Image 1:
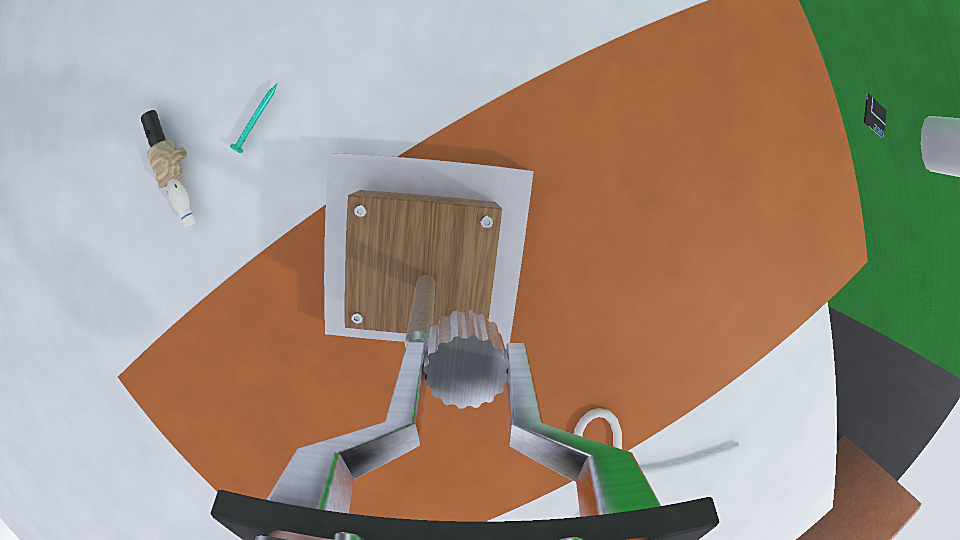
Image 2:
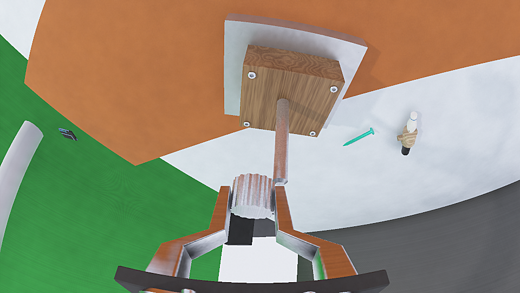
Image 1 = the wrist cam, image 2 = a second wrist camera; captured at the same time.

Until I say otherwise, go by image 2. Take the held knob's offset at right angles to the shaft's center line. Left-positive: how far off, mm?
12 mm
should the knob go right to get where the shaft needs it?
yes
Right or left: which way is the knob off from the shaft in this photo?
It's off to the left.
